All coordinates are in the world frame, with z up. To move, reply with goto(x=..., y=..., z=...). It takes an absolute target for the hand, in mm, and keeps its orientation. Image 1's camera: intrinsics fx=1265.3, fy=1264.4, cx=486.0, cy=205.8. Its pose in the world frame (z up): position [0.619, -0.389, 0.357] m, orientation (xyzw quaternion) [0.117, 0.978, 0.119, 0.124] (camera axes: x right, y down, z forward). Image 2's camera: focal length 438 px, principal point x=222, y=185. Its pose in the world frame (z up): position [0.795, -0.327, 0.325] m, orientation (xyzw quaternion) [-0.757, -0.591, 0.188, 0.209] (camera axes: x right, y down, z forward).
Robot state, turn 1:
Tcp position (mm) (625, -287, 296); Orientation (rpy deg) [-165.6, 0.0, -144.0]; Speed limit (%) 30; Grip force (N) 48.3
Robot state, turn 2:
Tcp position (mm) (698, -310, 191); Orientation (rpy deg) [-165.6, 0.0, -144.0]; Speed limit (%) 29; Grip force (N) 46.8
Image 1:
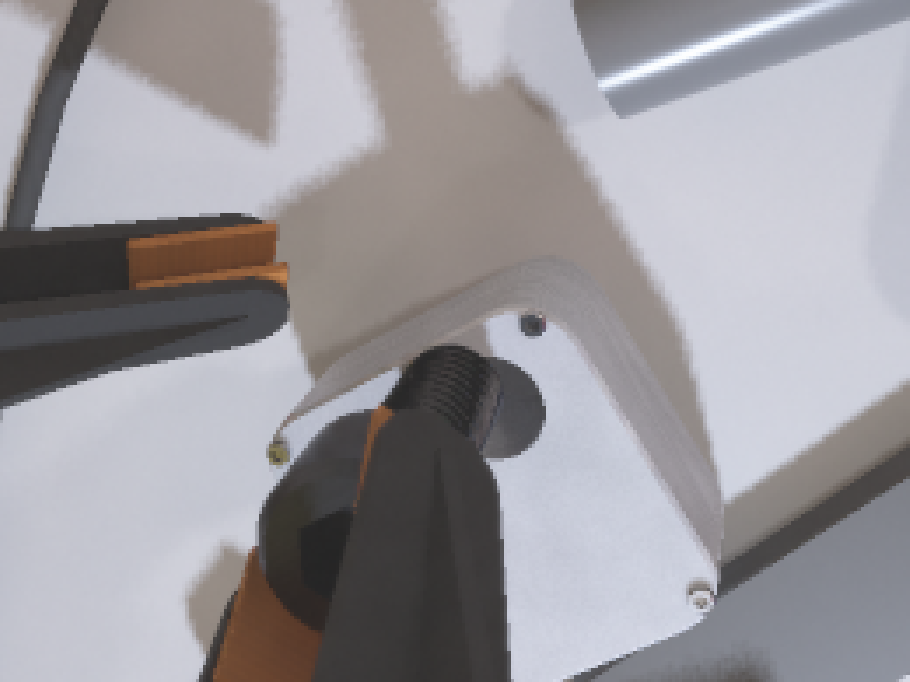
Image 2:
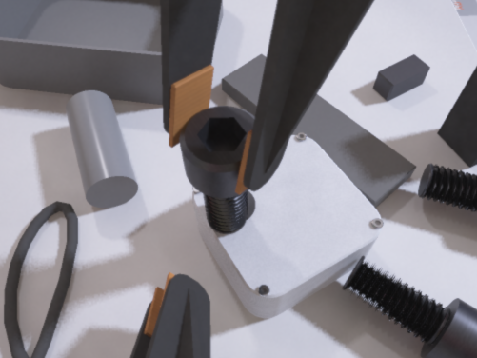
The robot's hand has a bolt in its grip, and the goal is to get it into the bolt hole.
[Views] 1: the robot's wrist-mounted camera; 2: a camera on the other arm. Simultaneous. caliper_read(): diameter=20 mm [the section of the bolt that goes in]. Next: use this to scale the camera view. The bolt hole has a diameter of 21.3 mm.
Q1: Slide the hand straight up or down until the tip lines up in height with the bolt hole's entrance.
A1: goto(x=698, y=-310, z=191)
